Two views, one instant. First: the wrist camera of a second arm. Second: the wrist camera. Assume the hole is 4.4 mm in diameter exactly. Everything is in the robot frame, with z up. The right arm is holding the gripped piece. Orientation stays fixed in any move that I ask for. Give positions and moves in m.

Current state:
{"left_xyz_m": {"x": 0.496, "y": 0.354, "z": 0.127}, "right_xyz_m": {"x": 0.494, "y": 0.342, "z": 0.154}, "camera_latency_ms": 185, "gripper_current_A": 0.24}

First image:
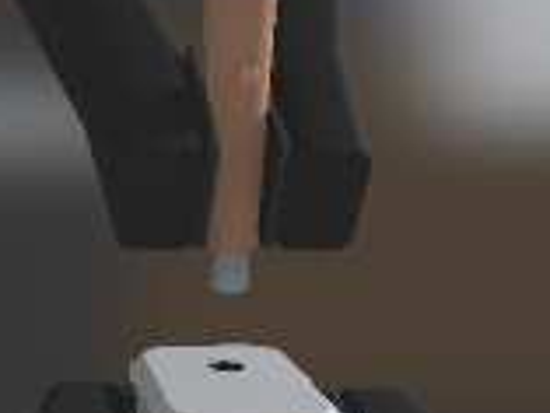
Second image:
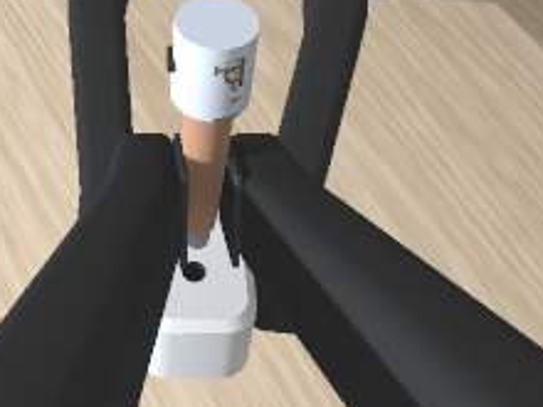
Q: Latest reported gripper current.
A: 0.24 A
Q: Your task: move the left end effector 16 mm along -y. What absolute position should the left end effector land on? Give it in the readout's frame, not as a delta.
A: {"x": 0.496, "y": 0.338, "z": 0.127}
